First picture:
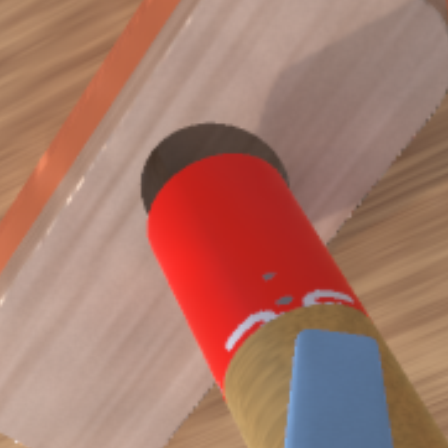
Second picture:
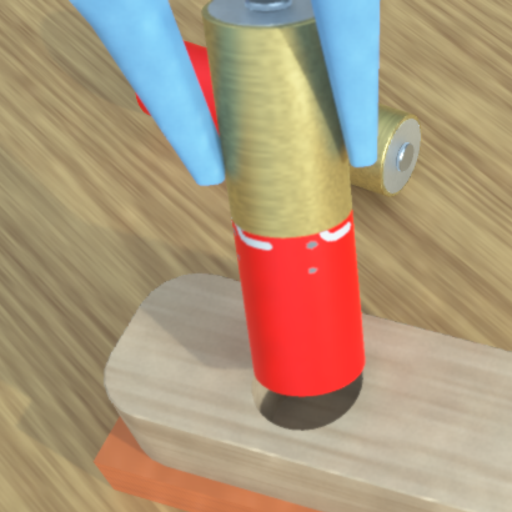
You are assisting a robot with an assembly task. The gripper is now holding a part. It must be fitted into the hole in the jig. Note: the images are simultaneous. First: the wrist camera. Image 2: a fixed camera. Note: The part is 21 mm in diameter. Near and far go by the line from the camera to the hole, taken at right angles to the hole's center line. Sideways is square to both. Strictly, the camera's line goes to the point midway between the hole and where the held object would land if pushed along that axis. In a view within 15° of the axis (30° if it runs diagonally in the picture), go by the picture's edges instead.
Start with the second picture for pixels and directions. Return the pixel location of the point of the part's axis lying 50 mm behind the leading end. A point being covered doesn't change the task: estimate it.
(281, 121)

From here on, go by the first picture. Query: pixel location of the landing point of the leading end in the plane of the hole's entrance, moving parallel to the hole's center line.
(220, 200)

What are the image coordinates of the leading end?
(218, 214)

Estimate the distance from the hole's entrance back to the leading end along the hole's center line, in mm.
4.2 mm

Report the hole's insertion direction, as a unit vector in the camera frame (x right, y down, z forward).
[0.00, -0.57, 0.82]

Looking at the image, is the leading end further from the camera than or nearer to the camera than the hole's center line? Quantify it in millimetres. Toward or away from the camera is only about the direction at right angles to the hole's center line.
Further, 1.3 mm

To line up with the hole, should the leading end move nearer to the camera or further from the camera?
Nearer

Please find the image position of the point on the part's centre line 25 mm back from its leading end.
(279, 326)

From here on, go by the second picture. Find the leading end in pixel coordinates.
(309, 365)

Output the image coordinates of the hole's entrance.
(307, 381)

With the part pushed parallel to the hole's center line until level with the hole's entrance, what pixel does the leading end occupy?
(314, 377)

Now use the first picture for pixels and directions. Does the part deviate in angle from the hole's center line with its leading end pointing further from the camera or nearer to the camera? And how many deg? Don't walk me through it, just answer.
Nearer, 5°

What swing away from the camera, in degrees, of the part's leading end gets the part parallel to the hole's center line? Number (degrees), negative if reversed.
+5

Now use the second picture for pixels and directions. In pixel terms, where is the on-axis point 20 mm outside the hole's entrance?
(286, 325)

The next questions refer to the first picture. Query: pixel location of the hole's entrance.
(215, 191)

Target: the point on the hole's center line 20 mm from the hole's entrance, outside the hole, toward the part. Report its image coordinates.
(203, 263)

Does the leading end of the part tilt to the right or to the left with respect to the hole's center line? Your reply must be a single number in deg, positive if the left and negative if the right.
+24

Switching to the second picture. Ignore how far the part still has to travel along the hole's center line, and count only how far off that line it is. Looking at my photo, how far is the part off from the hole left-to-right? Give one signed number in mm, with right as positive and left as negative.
+1.5 mm

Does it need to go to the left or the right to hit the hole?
left

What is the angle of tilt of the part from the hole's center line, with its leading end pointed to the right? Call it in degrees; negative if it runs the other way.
-11

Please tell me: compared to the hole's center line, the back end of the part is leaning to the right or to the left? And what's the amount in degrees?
Right, 11°
